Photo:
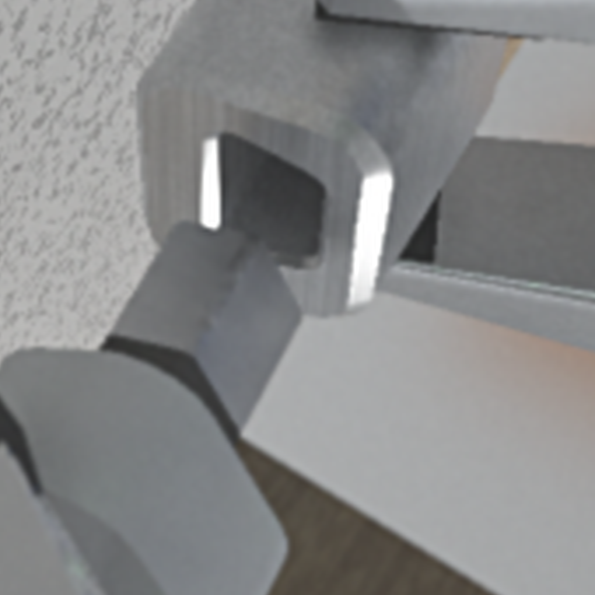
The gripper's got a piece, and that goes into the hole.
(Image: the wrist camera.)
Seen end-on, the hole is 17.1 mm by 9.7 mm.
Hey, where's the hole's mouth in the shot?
[264, 209]
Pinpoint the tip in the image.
[244, 275]
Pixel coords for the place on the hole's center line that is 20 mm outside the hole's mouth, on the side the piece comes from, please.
[152, 380]
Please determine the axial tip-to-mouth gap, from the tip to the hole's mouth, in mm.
4.5 mm
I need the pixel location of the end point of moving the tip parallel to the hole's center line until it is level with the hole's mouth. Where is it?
[268, 239]
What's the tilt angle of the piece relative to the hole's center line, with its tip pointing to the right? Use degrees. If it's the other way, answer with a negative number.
-2.8
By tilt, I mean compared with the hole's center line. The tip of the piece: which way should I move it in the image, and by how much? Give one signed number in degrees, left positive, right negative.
-2.8°
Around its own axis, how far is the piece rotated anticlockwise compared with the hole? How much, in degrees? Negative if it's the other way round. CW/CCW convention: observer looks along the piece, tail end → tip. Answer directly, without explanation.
26.6
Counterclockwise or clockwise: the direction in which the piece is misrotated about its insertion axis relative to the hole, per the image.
counterclockwise
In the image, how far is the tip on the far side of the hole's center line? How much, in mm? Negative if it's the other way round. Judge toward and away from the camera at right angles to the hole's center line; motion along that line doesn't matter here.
4.2
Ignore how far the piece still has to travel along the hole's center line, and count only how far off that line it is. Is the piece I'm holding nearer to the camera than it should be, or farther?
It's farther than it should be.
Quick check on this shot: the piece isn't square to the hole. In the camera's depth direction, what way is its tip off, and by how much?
Away from the camera, 6.9°
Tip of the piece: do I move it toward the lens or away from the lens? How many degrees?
Toward the lens, 6.9°
